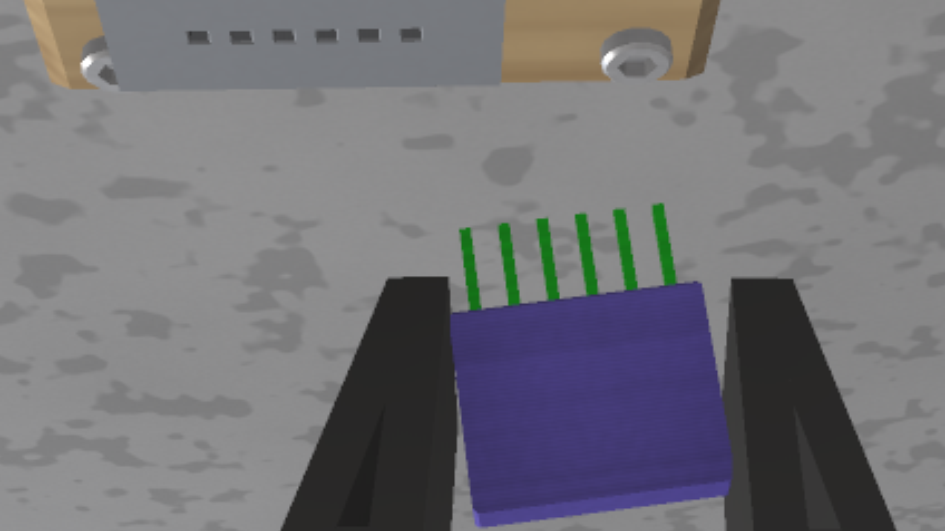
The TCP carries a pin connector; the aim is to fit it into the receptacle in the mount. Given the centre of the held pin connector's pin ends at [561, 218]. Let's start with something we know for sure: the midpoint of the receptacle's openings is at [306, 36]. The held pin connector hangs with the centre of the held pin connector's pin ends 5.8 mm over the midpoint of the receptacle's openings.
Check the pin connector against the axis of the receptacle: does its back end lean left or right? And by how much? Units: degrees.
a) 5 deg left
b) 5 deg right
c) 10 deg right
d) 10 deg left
b
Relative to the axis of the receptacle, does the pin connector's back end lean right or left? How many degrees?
right, 5 deg
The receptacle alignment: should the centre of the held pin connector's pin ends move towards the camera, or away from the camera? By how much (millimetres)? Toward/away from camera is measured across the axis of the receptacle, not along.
towards, 12.6 mm
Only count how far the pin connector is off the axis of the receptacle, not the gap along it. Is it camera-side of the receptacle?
No.
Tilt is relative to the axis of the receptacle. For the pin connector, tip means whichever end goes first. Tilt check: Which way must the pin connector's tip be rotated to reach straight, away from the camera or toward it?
The tip must be rotated 2° away from the camera.
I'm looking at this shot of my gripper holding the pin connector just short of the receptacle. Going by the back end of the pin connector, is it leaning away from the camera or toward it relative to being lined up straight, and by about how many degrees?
Away from the camera, 2°
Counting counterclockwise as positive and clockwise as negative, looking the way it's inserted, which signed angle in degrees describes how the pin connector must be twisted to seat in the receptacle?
-4°
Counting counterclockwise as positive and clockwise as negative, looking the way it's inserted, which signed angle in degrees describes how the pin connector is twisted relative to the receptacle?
4°
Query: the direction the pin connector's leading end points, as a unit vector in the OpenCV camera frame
[-0.13, -0.94, 0.33]
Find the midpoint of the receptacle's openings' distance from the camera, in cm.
11.6 cm
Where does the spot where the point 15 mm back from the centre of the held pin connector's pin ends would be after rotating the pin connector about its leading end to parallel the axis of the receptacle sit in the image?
[575, 429]
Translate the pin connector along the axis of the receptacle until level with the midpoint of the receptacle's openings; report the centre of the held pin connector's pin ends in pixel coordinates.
[556, 141]
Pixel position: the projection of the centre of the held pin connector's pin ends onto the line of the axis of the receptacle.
[306, 120]
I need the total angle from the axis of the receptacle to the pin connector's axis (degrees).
5 deg
